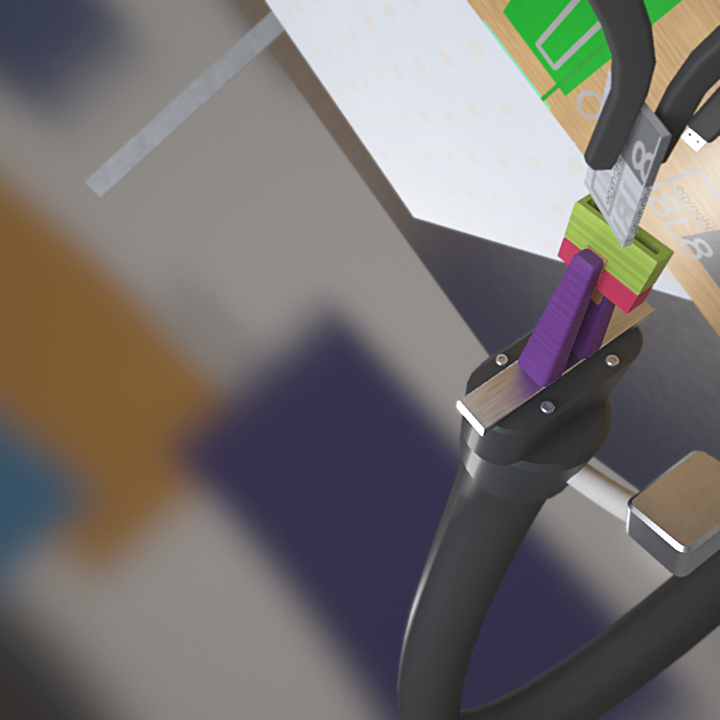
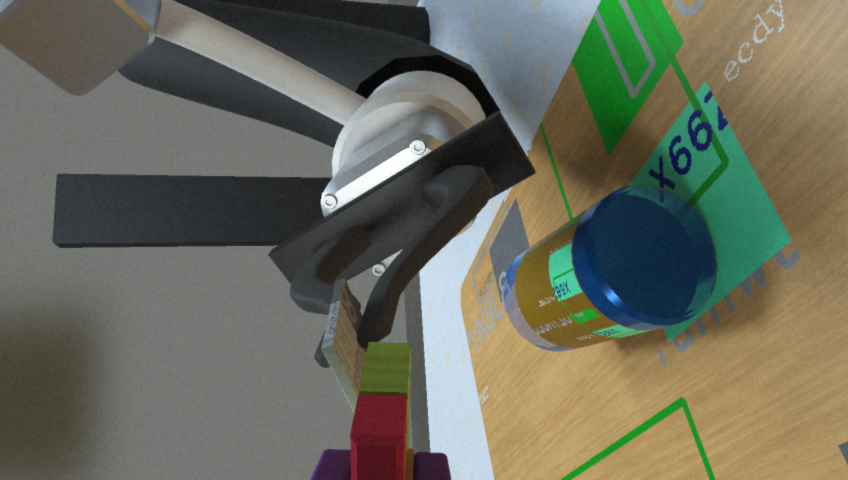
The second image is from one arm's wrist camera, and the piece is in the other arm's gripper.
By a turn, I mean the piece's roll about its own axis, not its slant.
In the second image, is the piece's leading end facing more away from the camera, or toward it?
Toward
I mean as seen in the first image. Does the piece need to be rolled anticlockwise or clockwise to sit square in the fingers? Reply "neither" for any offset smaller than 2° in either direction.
Clockwise
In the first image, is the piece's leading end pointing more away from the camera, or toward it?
Away
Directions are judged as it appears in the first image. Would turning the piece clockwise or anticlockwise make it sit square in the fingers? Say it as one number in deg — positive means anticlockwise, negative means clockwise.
-11
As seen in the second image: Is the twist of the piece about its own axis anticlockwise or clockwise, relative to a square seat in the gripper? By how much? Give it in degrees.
Clockwise, 11°
